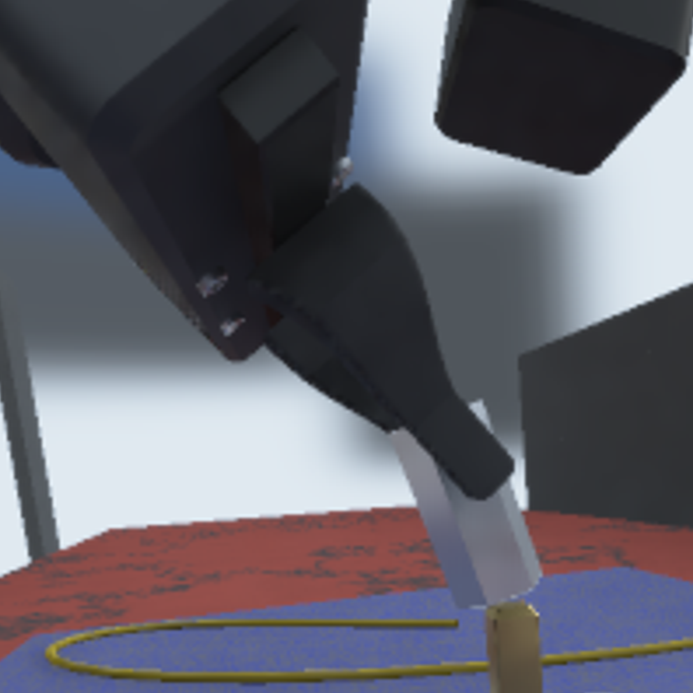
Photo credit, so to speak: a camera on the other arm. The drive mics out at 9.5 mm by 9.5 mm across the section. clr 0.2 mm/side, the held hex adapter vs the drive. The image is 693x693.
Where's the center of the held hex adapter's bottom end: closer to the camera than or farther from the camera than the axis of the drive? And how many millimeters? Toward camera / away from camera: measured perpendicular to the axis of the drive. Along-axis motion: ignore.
Hard to tell from this view: probably between 13 mm closer and 4 mm farther. I'd look again from closer, or from another side.
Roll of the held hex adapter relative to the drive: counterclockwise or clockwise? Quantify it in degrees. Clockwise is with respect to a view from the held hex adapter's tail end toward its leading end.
0.0°
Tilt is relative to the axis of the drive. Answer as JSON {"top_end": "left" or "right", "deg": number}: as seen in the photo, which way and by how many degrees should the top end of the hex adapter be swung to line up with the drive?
{"top_end": "right", "deg": 15.9}
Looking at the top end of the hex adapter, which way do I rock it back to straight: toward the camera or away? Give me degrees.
Away from the camera, 4.9°
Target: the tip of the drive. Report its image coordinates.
(510,604)
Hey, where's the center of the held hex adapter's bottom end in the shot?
(500,592)
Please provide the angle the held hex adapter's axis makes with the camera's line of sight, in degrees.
76.0
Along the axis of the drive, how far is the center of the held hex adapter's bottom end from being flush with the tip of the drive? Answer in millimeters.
3 mm
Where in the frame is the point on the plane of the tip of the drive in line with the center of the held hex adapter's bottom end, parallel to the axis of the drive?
(501,605)
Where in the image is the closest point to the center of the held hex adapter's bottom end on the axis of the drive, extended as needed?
(509,590)
